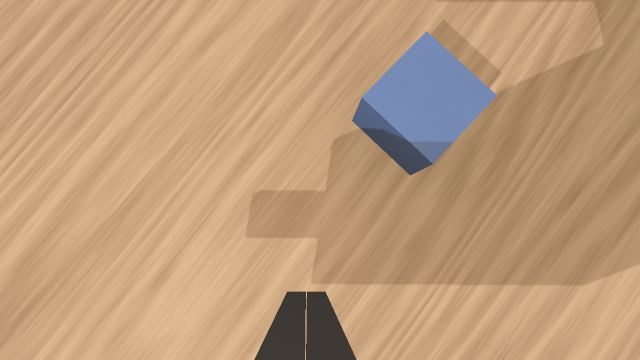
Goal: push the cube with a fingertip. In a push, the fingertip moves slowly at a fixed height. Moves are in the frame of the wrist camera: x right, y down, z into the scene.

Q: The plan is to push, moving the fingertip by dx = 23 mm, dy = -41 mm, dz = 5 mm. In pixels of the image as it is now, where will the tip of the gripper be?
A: [400, 129]

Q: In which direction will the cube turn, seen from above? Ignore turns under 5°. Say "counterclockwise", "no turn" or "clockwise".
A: no turn
